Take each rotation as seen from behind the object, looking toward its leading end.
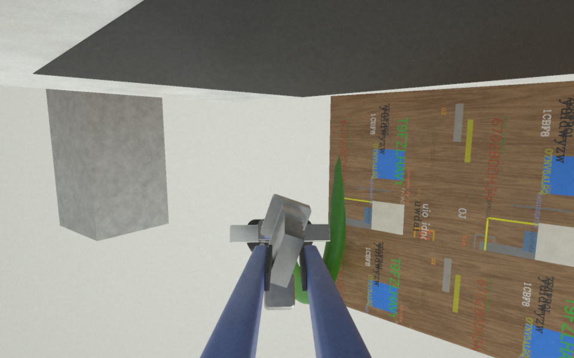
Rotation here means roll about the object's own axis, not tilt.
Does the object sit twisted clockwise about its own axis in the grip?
yes
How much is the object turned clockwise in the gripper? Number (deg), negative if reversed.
19
